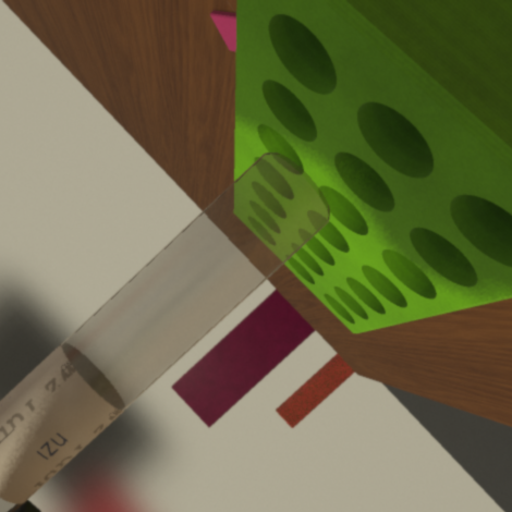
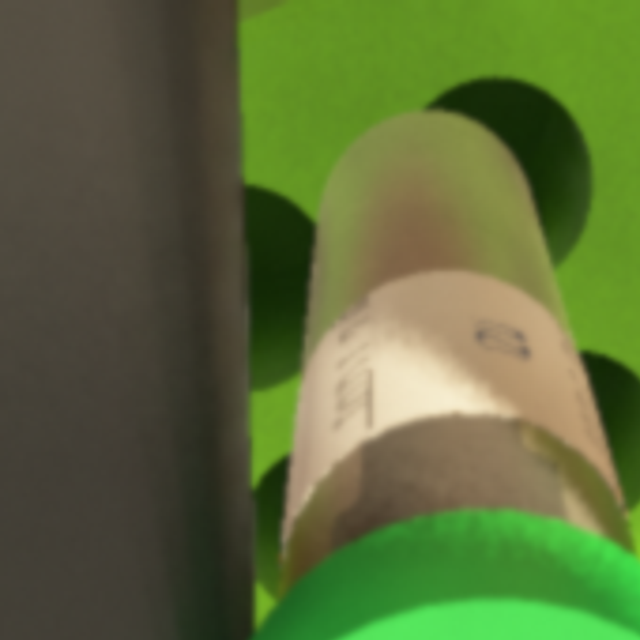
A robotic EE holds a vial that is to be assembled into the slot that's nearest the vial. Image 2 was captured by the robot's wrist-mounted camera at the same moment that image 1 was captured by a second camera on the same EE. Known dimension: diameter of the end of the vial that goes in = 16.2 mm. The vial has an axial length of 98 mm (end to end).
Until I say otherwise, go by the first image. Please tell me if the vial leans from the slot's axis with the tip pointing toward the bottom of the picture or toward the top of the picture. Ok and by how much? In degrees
0°
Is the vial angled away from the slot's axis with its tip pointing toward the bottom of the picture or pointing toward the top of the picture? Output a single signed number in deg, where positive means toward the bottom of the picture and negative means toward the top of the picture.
0
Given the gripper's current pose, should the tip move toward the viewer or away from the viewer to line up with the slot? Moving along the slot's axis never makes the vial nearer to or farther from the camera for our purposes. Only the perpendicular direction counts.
away
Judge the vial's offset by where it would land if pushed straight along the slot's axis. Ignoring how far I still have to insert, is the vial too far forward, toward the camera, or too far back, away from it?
It's too far forward.
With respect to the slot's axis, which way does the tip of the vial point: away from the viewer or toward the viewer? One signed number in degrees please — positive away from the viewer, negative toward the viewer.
0
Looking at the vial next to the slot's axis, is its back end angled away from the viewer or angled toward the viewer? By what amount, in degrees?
0°
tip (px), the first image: (299, 185)
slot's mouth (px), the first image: (393, 141)
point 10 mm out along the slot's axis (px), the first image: (350, 181)
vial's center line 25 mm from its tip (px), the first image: (192, 284)
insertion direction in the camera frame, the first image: [0.73, -0.68, -0.06]
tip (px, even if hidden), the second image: (425, 227)
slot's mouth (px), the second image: (491, 190)
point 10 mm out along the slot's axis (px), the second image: (498, 217)
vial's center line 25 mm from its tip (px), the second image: (433, 314)
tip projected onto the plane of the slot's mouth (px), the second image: (419, 180)
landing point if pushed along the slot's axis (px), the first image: (375, 113)
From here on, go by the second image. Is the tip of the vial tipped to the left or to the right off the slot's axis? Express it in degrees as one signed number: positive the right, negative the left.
0
